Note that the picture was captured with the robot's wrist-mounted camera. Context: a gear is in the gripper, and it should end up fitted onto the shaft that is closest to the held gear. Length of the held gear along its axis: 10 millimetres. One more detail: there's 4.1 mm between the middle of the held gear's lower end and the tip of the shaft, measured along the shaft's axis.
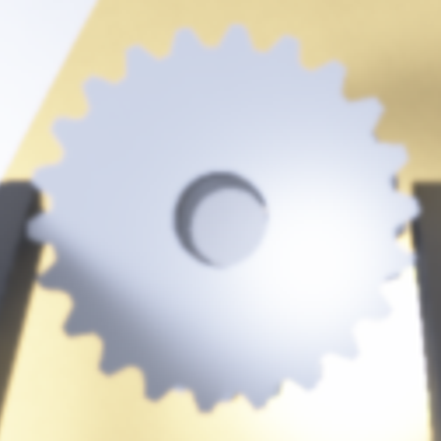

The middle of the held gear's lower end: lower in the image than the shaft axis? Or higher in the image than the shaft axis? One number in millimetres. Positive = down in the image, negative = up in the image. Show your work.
Leading end at (226, 221), shaft at (230, 227)
Gap along the axis ≈ 4.1 mm
Pushed straight on, it lands at (229, 224)
Its miss has a component of 3.8 px up in the image
Scale that way ≈ 8.0 px/mm
Offset = 3.8 / 8.0 = 0.5 mm
Answer: -0.5

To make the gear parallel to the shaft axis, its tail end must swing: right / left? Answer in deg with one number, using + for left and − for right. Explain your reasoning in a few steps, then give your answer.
Leading end at (226, 221)
10 mm back along its center line: (220, 219)
If it were straight, that would be at (217, 213)
The difference has a component of 3.0 px right
At about 8.69 px/mm, that's 3.0 / 8.69 = 0.3 mm
Its tail end leans asin(0.3 / 10) = 2° that way, so its leading end points left
Answer: 2

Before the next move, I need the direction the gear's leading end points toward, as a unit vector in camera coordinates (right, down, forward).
[-0.01, 0.11, 0.99]

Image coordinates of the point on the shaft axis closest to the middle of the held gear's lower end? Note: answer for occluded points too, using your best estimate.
(227, 225)

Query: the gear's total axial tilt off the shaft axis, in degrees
4°
